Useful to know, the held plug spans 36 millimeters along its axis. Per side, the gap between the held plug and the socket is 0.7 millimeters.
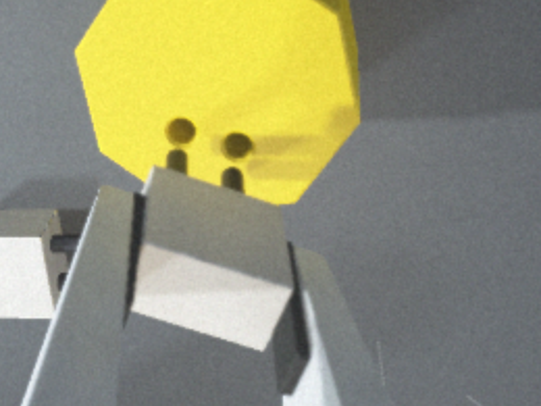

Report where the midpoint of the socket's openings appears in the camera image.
(209, 139)
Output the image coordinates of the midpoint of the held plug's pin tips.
(204, 167)
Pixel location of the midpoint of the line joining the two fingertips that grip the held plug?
(206, 234)
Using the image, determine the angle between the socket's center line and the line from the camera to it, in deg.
30°
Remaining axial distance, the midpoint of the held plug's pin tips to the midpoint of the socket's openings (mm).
3.8 mm
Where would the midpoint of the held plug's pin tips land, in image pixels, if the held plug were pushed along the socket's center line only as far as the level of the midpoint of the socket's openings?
(208, 158)
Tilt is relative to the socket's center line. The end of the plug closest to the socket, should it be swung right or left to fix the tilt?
It should be swung right.
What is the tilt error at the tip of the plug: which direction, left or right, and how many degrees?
Left, 11°
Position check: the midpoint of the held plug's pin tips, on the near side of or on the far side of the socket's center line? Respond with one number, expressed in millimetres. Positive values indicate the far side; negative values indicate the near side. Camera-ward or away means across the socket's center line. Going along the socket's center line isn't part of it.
4.2
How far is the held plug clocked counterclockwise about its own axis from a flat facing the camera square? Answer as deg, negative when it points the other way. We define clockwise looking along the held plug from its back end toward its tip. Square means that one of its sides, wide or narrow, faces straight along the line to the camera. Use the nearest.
-21
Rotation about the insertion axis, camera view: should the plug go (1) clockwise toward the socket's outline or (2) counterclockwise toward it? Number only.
2
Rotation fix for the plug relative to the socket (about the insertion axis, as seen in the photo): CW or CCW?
CCW
